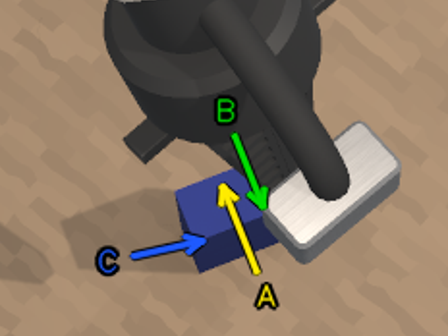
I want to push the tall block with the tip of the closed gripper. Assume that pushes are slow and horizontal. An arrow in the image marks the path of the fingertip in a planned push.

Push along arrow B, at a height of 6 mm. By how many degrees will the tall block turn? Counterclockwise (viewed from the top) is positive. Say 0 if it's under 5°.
-20
